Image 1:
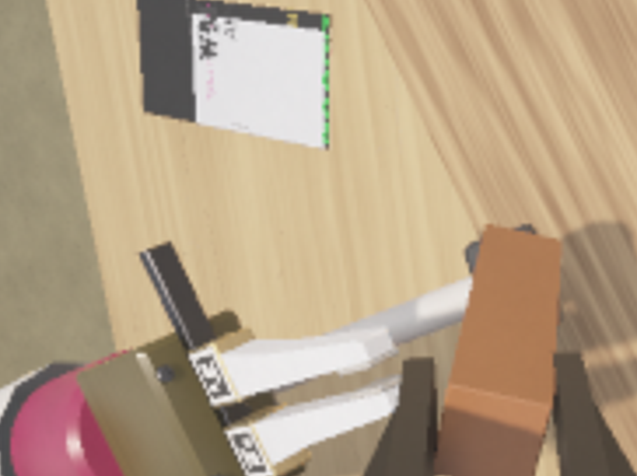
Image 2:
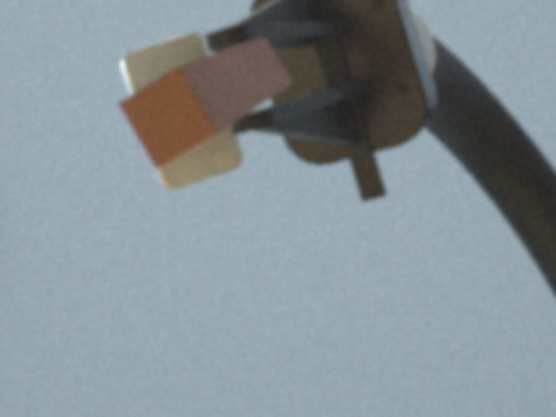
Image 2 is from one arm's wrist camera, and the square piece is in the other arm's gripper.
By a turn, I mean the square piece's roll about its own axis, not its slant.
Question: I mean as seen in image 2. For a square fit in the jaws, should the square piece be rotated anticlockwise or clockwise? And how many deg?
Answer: 14° clockwise

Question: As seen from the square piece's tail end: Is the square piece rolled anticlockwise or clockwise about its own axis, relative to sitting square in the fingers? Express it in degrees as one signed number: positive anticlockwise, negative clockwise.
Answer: -14

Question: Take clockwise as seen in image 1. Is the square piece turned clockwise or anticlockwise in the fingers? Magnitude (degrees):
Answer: 14° clockwise

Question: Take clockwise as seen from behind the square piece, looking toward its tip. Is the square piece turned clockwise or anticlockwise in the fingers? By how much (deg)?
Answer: 14° clockwise
